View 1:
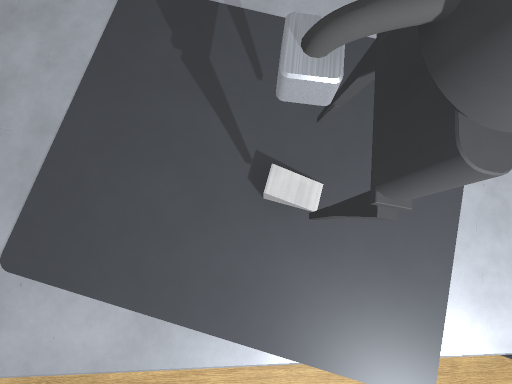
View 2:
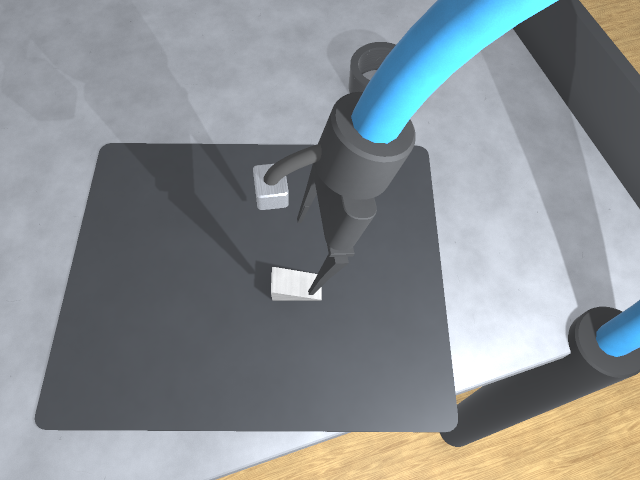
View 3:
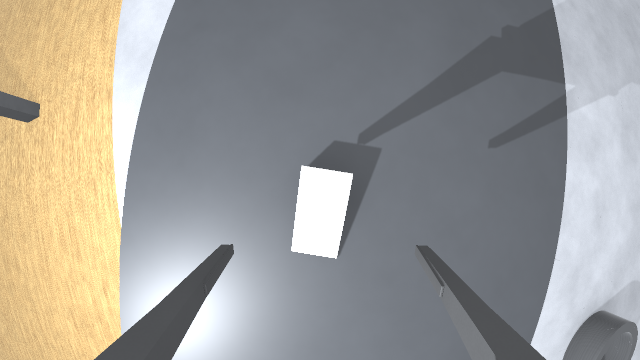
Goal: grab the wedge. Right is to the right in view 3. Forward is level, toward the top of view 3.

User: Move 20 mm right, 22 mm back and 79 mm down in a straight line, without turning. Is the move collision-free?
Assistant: Yes.
